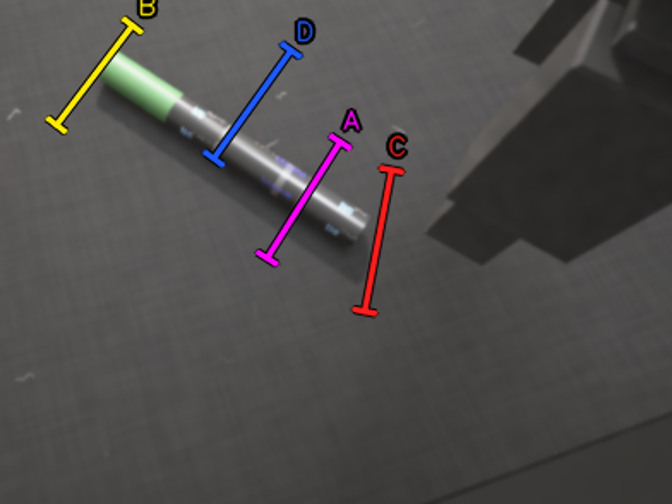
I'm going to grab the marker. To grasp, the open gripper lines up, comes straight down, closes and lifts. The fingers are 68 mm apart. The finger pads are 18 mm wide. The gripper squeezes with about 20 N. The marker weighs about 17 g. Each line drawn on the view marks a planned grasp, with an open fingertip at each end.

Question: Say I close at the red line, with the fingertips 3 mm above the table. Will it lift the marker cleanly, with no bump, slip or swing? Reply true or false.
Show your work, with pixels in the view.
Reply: Open fingertips: (364, 311) and (391, 170)
Way in: clear.
The fingers overlap it by 13 mm from their tips.
They meet a corner or a slope.
That's too steep for friction to hold.
Answer: false
